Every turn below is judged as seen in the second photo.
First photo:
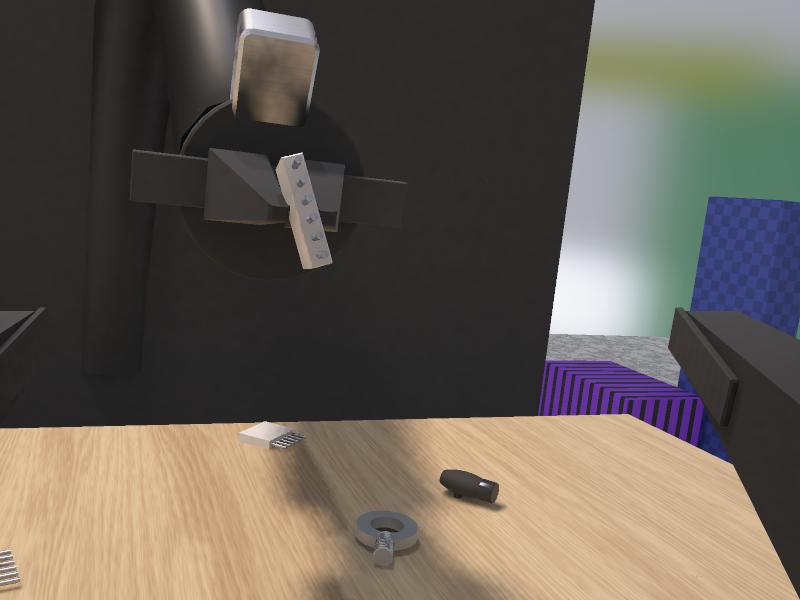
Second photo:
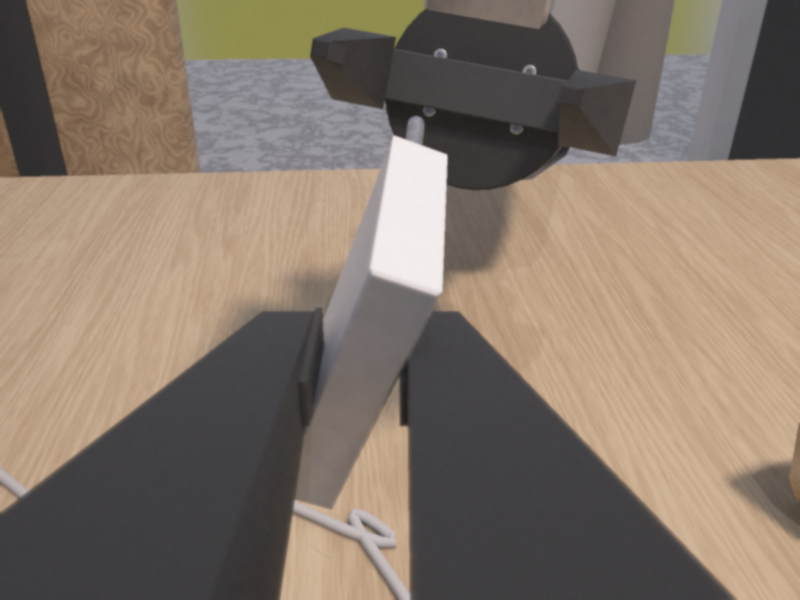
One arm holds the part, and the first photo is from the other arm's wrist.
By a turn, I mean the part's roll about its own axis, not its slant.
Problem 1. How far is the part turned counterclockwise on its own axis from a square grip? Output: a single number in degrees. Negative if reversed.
-20
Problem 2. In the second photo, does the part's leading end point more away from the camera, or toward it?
Away
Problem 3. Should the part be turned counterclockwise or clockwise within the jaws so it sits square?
Counterclockwise
